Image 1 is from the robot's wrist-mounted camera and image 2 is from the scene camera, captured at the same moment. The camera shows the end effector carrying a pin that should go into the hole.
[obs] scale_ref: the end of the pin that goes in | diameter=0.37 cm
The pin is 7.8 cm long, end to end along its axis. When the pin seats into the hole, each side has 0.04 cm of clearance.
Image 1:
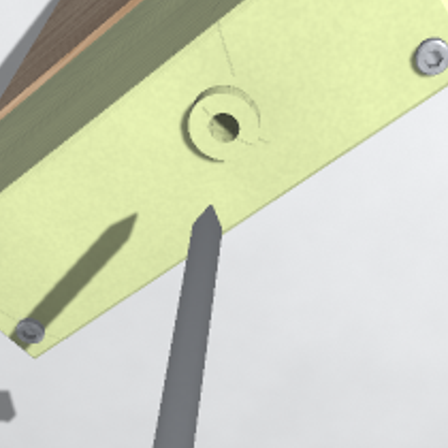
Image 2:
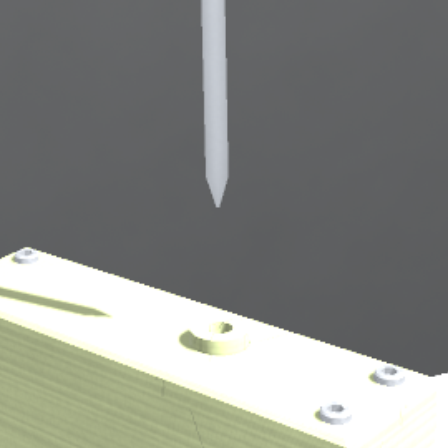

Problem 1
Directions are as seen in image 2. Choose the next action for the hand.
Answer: It's lined up and straight, so push it straight in.
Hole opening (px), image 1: [224, 127]
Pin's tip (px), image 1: [210, 206]
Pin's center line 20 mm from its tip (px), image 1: [196, 299]
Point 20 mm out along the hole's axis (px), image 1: [212, 197]
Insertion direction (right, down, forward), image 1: [0.01, -0.68, 0.73]
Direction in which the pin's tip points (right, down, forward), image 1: [0.00, -0.69, 0.73]
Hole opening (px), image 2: [219, 327]
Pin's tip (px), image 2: [217, 206]
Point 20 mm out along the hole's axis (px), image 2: [217, 220]
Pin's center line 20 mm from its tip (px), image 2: [215, 92]
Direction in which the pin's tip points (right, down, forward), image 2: [0.07, 0.94, 0.34]
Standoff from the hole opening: 22.4 mm
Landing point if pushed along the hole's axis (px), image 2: [220, 327]
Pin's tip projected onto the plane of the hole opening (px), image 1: [224, 127]
